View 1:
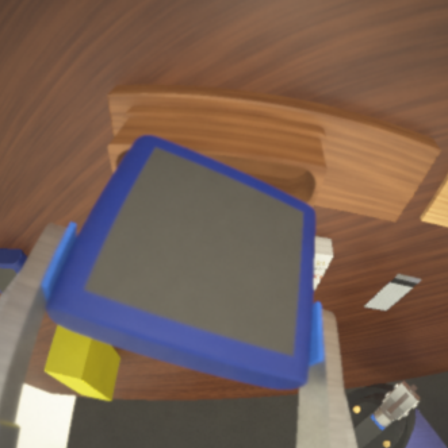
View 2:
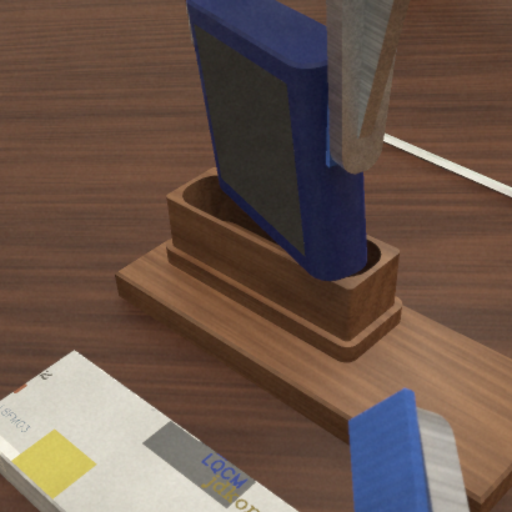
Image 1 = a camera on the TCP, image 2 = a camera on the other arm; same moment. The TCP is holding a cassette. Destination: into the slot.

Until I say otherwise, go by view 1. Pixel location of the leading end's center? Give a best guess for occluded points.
(226, 183)
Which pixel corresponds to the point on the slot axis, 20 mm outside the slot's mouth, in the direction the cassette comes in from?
(201, 224)
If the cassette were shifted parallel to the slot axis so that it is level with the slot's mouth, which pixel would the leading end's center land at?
(227, 179)
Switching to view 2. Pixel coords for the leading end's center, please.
(287, 220)
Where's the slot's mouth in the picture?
(275, 221)
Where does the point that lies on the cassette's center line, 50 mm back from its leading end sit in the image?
(263, 28)
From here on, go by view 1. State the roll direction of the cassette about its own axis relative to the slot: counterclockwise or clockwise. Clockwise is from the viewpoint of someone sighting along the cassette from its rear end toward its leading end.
Clockwise
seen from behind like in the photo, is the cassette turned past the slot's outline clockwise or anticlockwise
clockwise
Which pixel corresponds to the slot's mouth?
(213, 177)
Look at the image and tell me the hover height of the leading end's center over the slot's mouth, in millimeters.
2 mm
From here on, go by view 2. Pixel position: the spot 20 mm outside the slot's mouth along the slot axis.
(273, 153)
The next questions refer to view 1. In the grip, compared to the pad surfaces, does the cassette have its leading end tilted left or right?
Right
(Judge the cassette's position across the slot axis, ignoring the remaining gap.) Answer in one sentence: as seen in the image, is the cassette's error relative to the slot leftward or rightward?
Its error is rightward.
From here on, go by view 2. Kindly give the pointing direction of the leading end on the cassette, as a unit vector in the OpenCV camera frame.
[0.19, 0.73, 0.65]
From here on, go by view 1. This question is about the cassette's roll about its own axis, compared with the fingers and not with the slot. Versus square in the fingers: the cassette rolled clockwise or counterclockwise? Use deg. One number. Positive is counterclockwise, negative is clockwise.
0
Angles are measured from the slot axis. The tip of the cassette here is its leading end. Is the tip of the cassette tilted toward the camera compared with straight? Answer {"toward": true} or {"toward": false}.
{"toward": true}
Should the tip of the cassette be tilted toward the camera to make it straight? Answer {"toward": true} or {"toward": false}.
{"toward": false}
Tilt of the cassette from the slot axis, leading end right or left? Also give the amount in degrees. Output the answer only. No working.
Right, 4 degrees
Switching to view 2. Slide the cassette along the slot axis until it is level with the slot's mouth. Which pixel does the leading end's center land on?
(287, 227)
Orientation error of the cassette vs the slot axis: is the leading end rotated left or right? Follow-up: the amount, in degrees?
Right, 5 degrees
